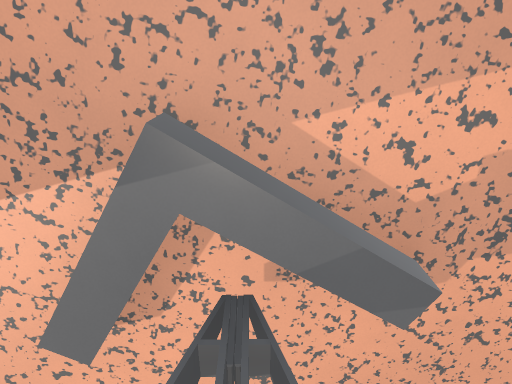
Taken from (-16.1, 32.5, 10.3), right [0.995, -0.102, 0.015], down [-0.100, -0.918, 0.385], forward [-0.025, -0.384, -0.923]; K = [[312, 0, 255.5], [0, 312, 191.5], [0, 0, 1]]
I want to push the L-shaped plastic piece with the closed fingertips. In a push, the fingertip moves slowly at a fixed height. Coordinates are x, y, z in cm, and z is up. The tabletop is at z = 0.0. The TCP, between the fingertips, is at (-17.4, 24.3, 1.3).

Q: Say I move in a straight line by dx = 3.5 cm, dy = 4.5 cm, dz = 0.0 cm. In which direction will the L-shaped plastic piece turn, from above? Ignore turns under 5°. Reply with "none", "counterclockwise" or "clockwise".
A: counterclockwise

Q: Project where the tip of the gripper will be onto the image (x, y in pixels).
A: (331, 180)

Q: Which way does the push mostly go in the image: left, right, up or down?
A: up
